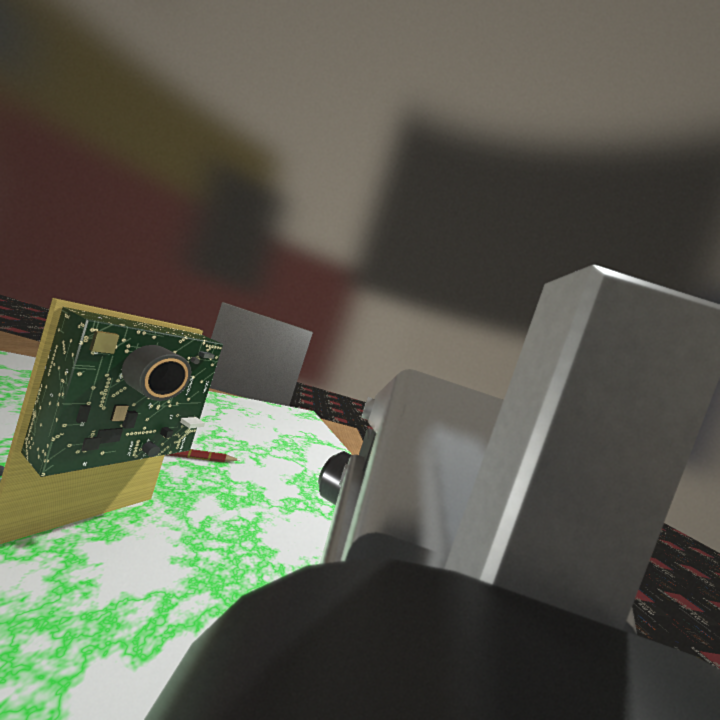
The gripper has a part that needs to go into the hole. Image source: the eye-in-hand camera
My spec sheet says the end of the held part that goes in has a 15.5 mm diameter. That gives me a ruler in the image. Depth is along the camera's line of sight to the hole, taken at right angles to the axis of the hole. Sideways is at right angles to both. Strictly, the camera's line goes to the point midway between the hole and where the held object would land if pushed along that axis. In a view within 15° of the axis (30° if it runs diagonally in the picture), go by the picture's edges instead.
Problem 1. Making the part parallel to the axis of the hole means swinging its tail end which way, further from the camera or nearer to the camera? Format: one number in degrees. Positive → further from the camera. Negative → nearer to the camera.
0
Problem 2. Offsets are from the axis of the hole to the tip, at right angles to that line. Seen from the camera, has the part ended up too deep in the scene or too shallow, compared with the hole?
Too deep
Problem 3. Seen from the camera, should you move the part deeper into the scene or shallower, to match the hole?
Shallower
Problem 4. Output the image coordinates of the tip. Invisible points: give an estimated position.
x=328, y=470
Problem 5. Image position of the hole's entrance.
x=167, y=378
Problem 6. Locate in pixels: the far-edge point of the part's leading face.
x=334, y=473
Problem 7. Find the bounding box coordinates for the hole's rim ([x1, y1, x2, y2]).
[148, 361, 185, 394]
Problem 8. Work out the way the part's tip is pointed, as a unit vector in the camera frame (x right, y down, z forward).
[-0.85, -0.30, 0.44]
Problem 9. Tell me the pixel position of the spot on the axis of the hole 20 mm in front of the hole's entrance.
x=194, y=393
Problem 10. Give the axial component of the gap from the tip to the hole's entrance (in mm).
87.7 mm
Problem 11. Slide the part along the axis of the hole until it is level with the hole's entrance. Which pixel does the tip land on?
x=173, y=381
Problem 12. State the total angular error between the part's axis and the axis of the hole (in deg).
0°
